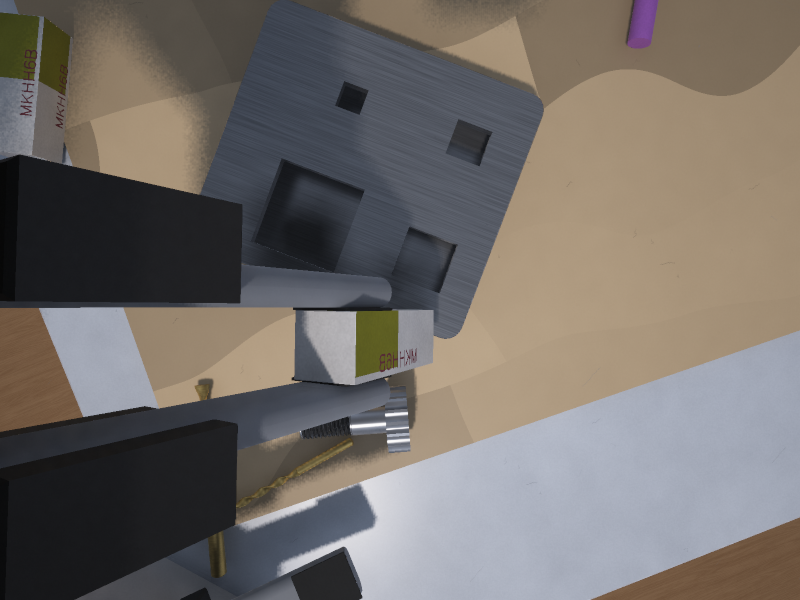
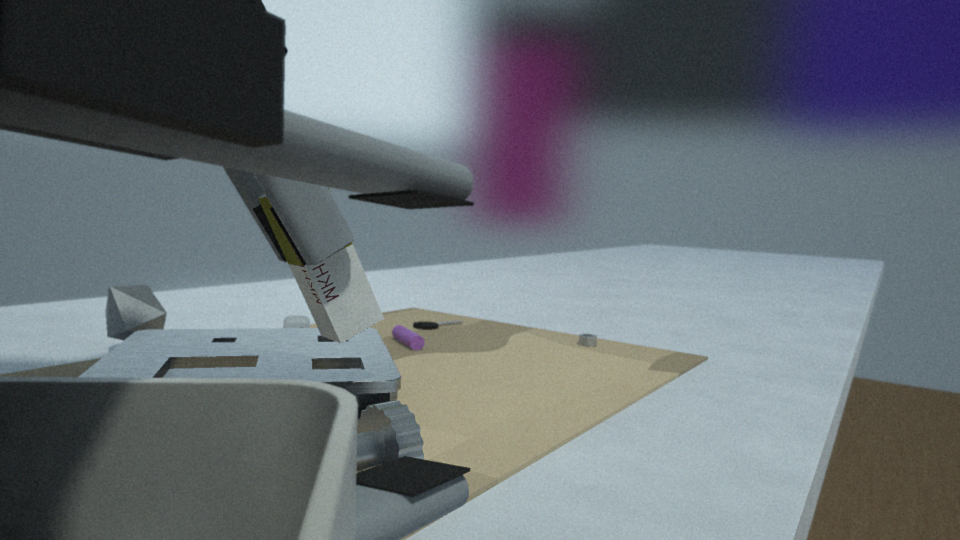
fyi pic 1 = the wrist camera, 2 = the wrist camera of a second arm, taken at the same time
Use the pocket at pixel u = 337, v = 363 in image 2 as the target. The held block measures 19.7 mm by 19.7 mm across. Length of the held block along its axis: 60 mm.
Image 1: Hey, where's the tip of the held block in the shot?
[409, 335]
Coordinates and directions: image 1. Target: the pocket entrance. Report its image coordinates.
[424, 259]
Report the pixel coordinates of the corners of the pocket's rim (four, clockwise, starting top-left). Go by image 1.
[409, 226], [458, 244], [439, 293], [391, 275]
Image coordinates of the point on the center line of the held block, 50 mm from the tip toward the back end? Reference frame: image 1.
[341, 344]
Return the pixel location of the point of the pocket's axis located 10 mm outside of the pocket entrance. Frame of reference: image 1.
[425, 258]
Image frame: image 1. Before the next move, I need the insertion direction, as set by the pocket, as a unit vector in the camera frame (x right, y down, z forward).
[0.00, -0.02, 1.00]
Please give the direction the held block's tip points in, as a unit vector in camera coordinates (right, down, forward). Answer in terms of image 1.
[0.41, 0.03, 0.91]
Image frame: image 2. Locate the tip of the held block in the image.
[352, 327]
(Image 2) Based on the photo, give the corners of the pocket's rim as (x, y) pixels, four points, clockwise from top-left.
[311, 358], [360, 357], [365, 369], [312, 370]
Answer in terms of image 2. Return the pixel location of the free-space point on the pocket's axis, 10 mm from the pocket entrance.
[338, 341]
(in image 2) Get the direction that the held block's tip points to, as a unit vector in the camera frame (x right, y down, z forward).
[0.33, 0.90, 0.30]
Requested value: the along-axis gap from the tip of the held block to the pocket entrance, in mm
22 mm
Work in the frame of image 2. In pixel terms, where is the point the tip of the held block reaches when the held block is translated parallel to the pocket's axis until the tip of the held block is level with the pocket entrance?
[351, 382]
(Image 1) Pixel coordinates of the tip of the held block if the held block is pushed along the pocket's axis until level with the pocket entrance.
[408, 329]
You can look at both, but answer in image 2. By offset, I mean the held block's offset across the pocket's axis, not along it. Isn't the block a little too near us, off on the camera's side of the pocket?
Yes
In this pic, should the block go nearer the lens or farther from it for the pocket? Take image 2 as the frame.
Farther
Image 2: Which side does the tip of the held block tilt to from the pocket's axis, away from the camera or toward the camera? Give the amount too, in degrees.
Away, 8°
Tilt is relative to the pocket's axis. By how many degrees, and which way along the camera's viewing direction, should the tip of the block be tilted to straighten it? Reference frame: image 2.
8° toward the camera
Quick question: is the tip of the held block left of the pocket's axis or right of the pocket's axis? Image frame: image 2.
Right
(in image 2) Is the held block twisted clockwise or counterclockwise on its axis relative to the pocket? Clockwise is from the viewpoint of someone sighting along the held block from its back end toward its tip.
Counterclockwise
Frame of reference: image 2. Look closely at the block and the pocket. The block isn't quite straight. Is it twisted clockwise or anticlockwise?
anticlockwise
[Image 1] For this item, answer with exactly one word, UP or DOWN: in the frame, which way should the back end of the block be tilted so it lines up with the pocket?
DOWN
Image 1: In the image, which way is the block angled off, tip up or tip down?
Tip down
